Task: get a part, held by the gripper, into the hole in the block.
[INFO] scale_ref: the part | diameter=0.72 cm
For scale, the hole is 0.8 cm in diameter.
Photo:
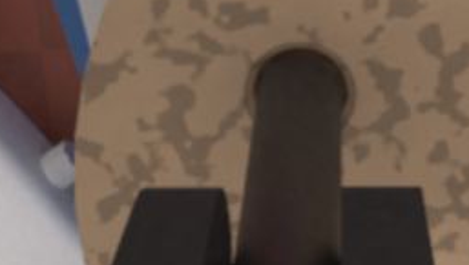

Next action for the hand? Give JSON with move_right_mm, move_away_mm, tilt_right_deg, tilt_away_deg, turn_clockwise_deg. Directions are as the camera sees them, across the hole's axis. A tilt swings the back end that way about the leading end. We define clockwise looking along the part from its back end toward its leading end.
{"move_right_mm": 0.0, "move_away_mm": 0.0, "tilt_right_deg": 0, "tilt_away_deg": 0, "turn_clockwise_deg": 0}
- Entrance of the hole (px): [300, 95]
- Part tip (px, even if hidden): [299, 95]
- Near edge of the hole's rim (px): [303, 50]
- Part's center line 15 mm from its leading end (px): [294, 169]
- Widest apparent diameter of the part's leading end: 65 px
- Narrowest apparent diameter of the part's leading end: 60 px
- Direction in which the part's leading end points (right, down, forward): [0.04, -0.38, 0.92]
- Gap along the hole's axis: 0.1 mm
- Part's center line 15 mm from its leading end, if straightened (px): [294, 169]
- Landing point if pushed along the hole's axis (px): [300, 95]
